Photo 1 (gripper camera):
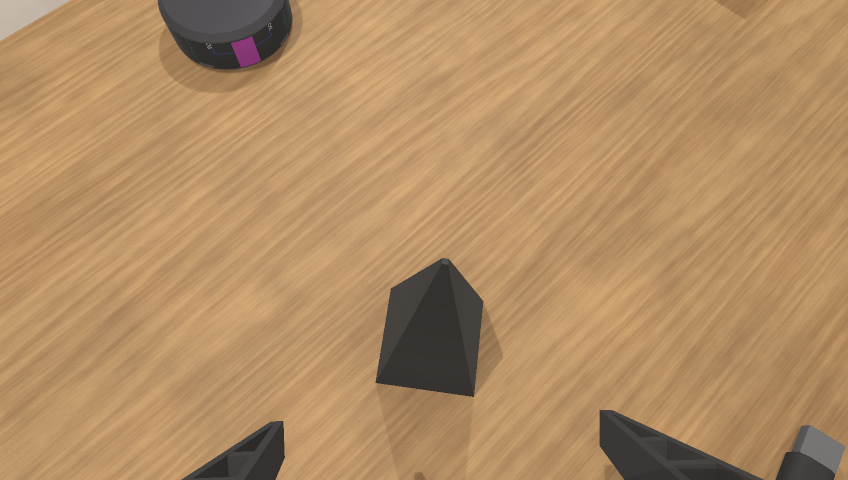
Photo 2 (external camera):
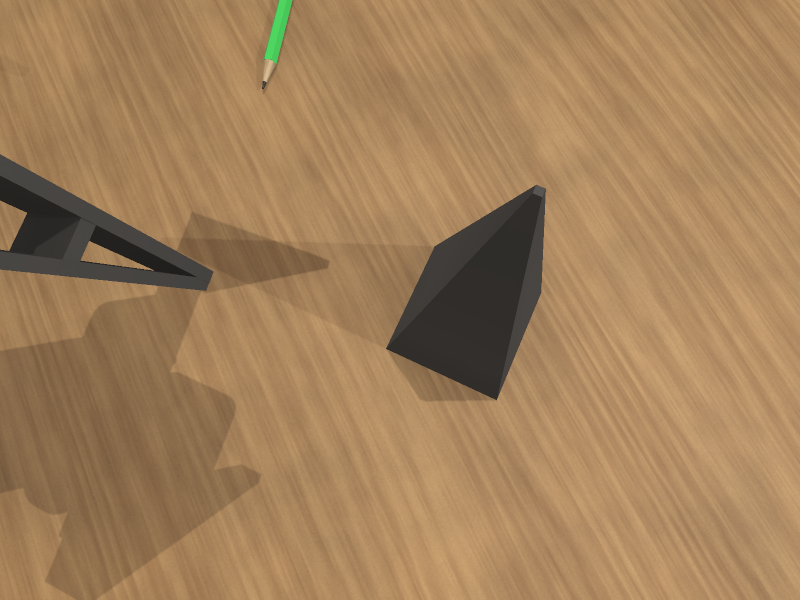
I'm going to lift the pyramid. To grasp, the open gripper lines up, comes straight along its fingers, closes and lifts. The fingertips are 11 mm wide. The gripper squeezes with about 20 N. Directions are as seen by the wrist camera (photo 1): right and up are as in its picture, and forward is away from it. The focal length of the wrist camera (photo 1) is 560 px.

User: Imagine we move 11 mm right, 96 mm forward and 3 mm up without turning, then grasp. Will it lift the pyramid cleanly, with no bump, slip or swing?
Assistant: No.

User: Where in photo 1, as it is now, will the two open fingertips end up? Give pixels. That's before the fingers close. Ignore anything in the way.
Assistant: (360, 357) and (557, 351)
